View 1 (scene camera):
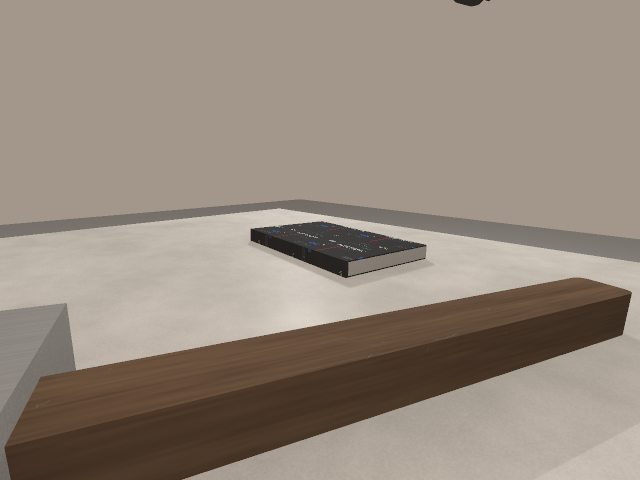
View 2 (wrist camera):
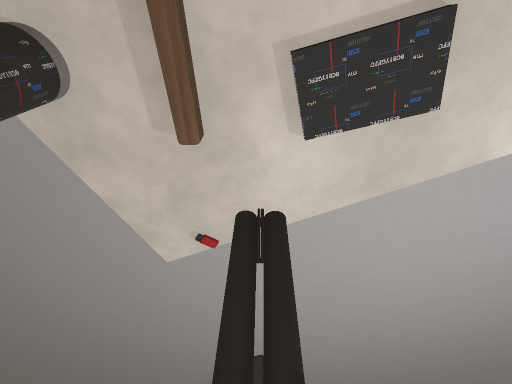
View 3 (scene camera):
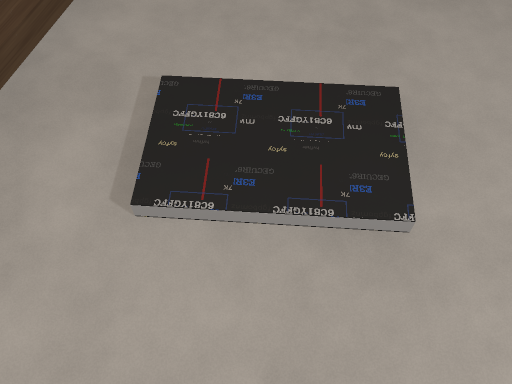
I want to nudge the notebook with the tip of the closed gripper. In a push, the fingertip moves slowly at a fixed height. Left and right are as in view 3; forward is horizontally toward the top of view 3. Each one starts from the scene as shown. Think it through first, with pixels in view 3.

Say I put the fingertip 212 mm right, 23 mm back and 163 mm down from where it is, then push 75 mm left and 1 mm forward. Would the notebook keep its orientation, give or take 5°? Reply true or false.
Center of mass: (275, 147)
Path: (478, 189) to (329, 188)
Looking along the push, its line passes 26 mm left of the center of mass.
Pushing on the left turns it clockwise.
Answer: false

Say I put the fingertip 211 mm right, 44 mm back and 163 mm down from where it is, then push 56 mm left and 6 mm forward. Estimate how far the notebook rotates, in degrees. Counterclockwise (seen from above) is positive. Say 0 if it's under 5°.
Center of mass: (275, 147)
Path: (486, 225) to (369, 215)
Looking along the push, its line passes 37 mm left of the center of mass.
Pushing on the left turns it clockwise.
Answer: -12

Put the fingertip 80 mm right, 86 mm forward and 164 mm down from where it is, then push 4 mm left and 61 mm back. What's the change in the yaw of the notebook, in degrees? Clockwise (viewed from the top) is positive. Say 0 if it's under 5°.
Center of mass: (275, 147)
Path: (224, 45) to (213, 118)
Looking along the push, its line passes 36 mm right of the center of mass.
Pushing on the right turns it counterclockwise.
Answer: -19

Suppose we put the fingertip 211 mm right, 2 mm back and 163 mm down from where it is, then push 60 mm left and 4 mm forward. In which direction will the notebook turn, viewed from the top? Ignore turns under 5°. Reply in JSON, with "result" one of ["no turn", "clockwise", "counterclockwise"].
Center of mass: (275, 147)
Path: (466, 155) to (351, 149)
Looking along the push, its line passes 1 mm right of the center of mass.
That leaves almost no lever to turn it.
Answer: {"result": "no turn"}

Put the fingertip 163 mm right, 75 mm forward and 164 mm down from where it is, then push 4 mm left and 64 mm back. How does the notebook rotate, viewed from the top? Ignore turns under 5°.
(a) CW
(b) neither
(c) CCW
Center of mass: (275, 147)
Path: (357, 57) to (362, 137)
Looking along the push, its line passes 47 mm left of the center of mass.
Pushing on the left turns it clockwise.
Answer: a
